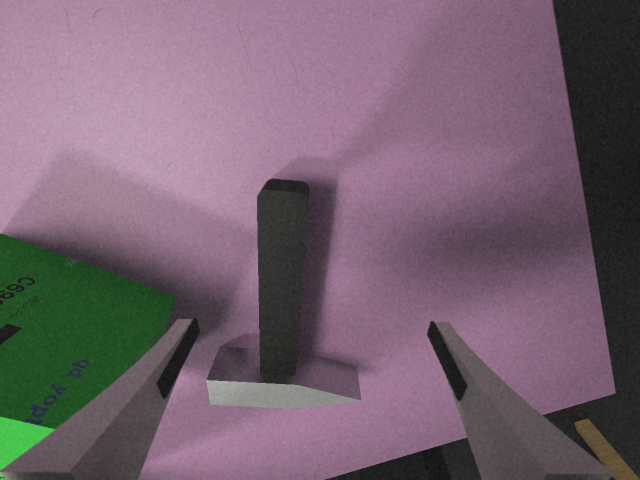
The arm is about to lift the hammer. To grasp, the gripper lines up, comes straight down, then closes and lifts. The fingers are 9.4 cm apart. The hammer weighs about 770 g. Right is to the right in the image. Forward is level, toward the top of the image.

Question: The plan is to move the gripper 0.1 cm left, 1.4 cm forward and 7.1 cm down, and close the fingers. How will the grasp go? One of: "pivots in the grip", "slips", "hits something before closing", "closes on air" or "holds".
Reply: pivots in the grip

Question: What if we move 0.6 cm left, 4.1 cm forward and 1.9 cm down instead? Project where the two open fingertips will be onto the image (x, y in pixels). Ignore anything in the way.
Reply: (181, 212) and (415, 216)

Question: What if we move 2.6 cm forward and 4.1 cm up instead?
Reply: (102, 374) and (514, 377)

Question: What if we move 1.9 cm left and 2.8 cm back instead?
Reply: (170, 369) and (376, 371)

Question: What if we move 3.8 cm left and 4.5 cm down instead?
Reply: (162, 264) and (331, 267)
